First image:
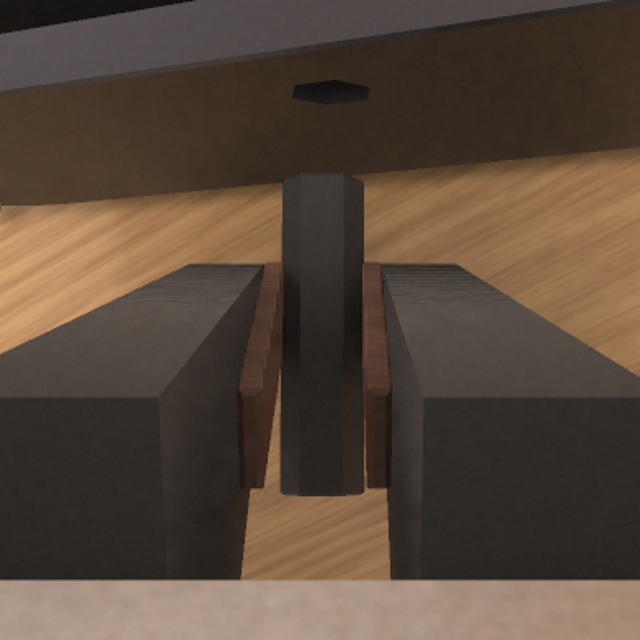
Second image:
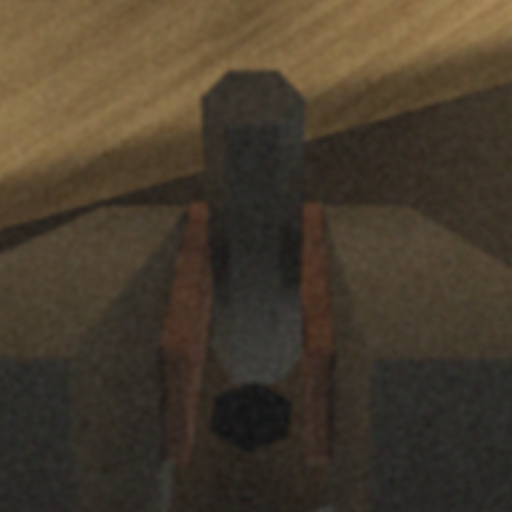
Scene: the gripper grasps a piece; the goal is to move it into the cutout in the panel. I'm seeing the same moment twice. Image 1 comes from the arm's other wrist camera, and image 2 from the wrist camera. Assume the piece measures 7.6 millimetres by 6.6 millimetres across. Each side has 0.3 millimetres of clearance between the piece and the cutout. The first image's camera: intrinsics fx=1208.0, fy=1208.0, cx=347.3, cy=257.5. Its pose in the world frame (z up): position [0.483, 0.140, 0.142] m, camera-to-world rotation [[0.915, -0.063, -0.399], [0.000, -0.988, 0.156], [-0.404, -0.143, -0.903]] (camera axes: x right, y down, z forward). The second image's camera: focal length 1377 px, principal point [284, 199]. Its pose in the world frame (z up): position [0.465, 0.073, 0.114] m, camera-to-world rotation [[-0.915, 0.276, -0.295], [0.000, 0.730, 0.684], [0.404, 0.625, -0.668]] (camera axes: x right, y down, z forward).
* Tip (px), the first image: [323, 180]
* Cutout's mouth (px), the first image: [331, 92]
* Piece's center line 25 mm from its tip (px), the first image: [322, 450]
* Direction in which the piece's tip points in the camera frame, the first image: [0.00, -0.99, 0.16]
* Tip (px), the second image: [257, 355]
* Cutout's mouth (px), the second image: [250, 416]
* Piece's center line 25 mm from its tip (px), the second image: [253, 136]
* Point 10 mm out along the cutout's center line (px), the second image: [249, 343]
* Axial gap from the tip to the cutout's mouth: 8.5 mm
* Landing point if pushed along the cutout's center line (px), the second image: [259, 416]
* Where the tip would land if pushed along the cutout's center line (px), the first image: [323, 92]

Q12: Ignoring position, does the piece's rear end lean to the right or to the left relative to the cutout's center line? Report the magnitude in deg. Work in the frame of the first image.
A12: 0.0°

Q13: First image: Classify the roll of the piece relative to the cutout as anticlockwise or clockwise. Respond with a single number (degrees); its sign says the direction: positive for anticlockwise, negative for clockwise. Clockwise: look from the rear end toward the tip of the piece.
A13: -23.8

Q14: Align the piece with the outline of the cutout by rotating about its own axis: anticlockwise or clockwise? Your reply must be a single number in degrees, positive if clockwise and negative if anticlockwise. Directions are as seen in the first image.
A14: -23.8

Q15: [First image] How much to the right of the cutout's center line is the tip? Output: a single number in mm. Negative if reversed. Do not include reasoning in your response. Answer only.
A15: -0.7

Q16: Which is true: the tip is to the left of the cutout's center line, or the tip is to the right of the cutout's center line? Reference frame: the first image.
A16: Left
